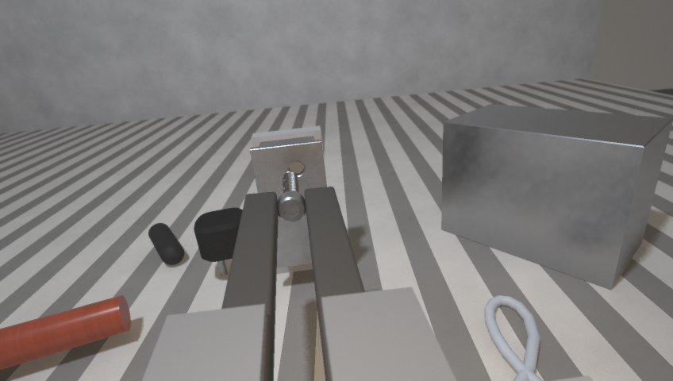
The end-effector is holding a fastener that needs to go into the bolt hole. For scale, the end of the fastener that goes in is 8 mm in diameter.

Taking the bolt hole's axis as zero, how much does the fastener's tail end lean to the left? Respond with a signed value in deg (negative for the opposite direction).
-1
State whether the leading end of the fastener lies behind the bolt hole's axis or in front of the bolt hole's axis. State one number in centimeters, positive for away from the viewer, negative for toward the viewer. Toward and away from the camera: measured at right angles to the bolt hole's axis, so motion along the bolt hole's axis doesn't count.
0.16
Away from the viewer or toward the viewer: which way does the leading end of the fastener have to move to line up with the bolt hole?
Toward
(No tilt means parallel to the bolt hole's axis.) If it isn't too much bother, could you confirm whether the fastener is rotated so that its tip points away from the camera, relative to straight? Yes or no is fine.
No
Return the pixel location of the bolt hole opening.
(296, 168)
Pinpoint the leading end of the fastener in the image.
(290, 178)
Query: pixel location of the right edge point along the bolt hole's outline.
(304, 169)
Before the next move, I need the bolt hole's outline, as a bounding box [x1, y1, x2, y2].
[288, 161, 304, 176]
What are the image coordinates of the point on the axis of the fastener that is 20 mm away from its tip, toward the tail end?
(290, 194)
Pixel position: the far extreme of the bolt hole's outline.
(296, 176)
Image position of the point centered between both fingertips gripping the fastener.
(291, 199)
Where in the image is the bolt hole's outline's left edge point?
(288, 168)
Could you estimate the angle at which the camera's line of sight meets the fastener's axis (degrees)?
22
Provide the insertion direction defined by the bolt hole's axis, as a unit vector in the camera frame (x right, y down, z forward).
[-0.10, -0.38, 0.92]
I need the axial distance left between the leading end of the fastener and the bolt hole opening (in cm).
0.99
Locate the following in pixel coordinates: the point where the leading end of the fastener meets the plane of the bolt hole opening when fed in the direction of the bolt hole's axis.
(290, 171)
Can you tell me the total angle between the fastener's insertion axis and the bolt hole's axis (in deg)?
2
